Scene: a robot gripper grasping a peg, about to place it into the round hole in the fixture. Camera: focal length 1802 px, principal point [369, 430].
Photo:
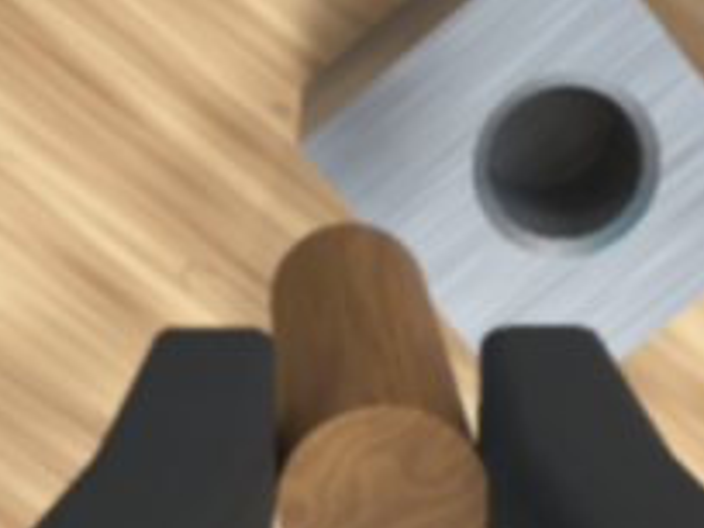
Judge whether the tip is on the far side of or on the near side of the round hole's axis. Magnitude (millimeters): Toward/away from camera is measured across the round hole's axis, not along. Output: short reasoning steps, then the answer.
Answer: Tip at [348, 299], round hole at [566, 167]
Gap along the axis ≈ 12.5 mm
Pushed straight in, it lands at [347, 261]
Its miss has a component of 36.5 px to the far side
Scale that way ≈ 9.75 px/mm
Offset = 36.5 / 9.75 = 3.7 mm
So: far side, 3.7 mm
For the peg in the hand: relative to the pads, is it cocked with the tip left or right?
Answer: left
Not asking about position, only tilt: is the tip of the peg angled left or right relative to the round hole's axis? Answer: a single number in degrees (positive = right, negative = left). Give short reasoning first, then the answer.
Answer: Tip at [348, 299]
30 mm back along its center line: [367, 413]
If it were straight, that would be at [351, 413]
The difference has a component of 15.4 px right
At about 12.7 px/mm, that's 15.4 / 12.7 = 1.2 mm
Its rear end leans asin(1.2 / 30) = 2° that way, so its tip points left
So: -2
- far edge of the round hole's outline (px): [583, 241]
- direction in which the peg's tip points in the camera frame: [-0.06, -0.37, 0.93]
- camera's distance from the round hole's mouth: 18.1 cm
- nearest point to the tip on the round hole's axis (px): [583, 198]
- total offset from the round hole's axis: 23.7 mm
